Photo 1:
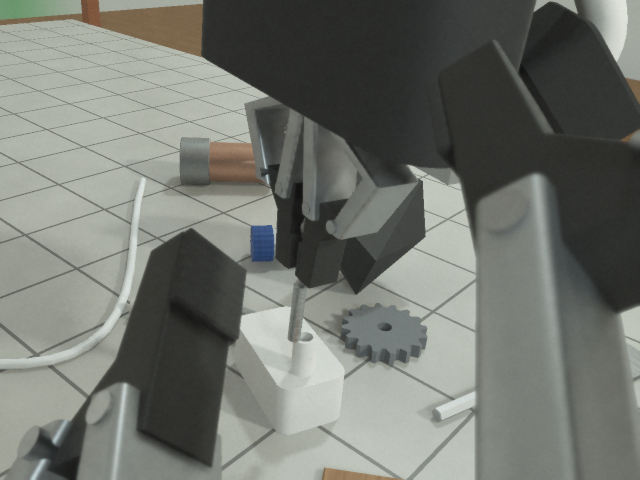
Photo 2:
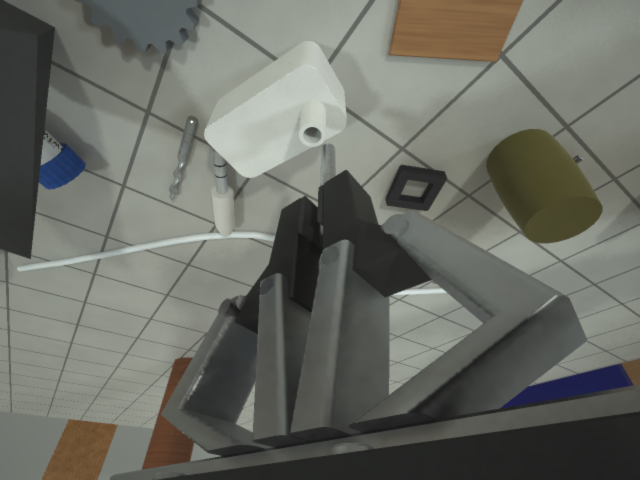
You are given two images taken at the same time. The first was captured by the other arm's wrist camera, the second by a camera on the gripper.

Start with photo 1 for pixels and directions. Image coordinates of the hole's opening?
(305, 336)

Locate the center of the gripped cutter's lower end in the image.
(293, 339)

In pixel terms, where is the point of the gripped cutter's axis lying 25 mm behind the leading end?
(300, 286)

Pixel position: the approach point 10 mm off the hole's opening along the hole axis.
(306, 316)

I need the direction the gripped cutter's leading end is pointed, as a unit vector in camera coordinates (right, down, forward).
[-0.12, 0.88, 0.46]

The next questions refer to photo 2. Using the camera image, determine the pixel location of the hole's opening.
(312, 135)

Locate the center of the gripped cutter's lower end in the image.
(328, 148)

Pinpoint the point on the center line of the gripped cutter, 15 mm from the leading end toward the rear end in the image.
(328, 172)

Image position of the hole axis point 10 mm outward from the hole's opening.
(311, 151)

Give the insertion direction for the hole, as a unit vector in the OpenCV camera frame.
[0.00, -0.75, 0.66]

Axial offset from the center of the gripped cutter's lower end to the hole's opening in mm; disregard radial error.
2.3 mm

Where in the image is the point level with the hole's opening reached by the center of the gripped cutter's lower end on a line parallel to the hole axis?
(328, 145)

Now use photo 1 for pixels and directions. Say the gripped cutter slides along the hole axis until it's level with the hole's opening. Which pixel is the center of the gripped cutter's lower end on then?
(293, 344)

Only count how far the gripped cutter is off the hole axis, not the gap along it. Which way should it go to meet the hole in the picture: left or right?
Right

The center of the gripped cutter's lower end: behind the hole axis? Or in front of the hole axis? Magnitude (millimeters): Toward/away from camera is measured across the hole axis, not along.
in front, 5.6 mm

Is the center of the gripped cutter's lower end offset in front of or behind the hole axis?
in front

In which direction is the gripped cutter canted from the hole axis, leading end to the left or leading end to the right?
left

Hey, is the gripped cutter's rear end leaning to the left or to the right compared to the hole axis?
right
